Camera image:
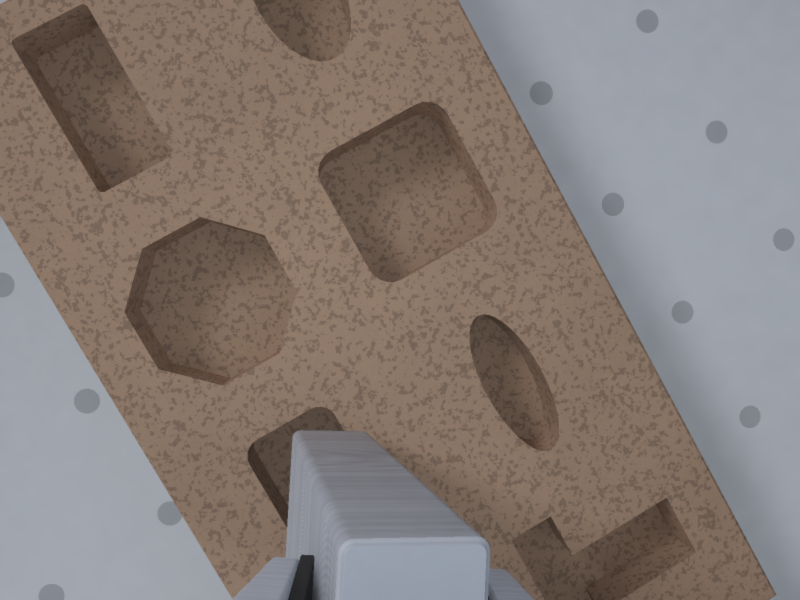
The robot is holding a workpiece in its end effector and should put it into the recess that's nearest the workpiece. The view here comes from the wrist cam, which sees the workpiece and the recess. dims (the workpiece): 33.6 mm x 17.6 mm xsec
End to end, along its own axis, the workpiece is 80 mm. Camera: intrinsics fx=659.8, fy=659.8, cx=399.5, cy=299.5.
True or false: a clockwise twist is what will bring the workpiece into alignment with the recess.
False

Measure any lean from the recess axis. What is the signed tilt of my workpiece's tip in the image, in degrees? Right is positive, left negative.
-7°

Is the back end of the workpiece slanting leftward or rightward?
It slants rightward.

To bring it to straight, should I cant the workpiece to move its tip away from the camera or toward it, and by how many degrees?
Tip toward the camera, 4°

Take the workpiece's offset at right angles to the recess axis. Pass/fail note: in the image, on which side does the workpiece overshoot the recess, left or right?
Right

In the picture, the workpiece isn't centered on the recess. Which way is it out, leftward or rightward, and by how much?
Rightward, 0.7 mm
